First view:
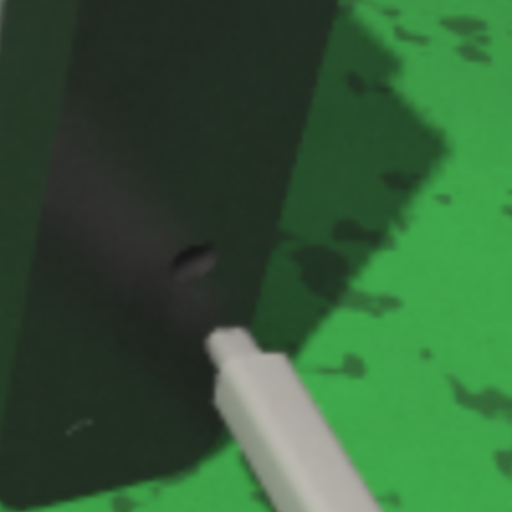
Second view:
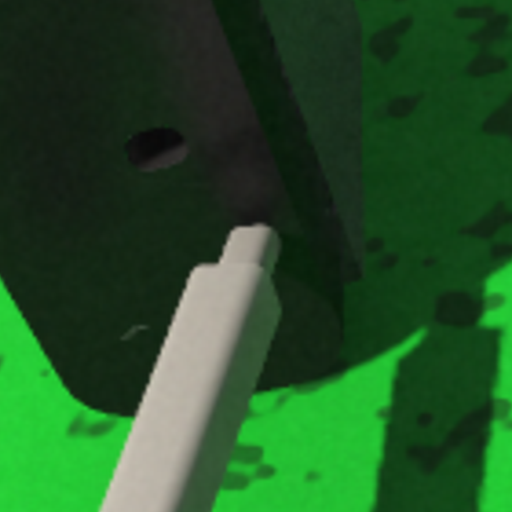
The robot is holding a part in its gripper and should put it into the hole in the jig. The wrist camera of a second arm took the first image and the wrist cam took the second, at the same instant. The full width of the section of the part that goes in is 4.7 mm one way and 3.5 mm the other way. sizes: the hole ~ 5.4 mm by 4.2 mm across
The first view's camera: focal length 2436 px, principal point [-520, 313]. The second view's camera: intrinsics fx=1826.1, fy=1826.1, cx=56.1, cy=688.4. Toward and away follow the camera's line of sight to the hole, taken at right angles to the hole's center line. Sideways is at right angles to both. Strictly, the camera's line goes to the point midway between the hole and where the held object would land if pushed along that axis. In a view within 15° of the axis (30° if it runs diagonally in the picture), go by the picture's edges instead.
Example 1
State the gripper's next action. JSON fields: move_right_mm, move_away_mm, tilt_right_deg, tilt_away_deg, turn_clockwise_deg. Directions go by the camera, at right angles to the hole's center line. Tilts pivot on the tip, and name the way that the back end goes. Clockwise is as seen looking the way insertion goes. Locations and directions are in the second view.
{"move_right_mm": -9.4, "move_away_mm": -8.9, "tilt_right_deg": 13, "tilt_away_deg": 1, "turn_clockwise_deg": -2}

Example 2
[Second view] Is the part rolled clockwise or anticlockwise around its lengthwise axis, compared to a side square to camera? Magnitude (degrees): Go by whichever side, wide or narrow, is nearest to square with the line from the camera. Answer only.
30.3 degrees anticlockwise
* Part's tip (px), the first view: [227, 341]
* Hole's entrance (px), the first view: [194, 260]
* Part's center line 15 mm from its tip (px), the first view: [278, 426]
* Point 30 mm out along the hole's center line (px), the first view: [354, 452]
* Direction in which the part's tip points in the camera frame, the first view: [-0.10, -0.58, 0.81]
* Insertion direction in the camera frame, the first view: [-0.30, -0.63, 0.72]
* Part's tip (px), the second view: [255, 240]
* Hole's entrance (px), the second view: [156, 148]
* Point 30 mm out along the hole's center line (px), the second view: [134, 411]
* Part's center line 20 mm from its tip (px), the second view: [197, 398]
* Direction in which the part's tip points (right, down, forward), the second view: [0.30, -0.80, 0.52]
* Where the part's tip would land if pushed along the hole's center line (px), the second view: [256, 228]
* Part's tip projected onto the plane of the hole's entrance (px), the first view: [220, 332]

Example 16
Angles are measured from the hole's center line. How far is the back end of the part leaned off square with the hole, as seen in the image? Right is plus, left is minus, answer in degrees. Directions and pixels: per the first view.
-5.5°

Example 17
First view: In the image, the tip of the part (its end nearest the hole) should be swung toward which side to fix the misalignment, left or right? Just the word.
left
